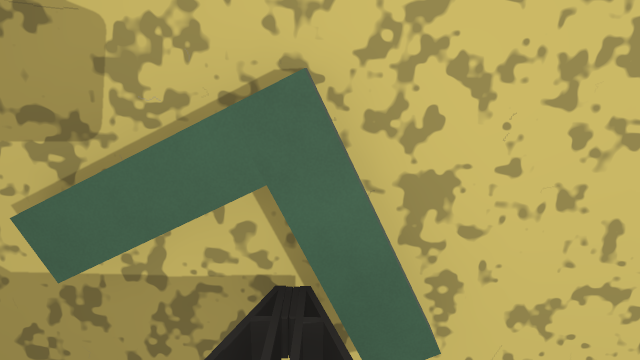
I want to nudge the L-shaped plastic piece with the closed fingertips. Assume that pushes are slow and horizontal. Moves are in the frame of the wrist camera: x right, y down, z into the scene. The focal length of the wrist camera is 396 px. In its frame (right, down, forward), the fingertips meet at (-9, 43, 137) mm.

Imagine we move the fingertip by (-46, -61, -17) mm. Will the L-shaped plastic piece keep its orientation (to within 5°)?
No.

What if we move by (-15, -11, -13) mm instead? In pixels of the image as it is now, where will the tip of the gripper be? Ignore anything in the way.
(243, 283)
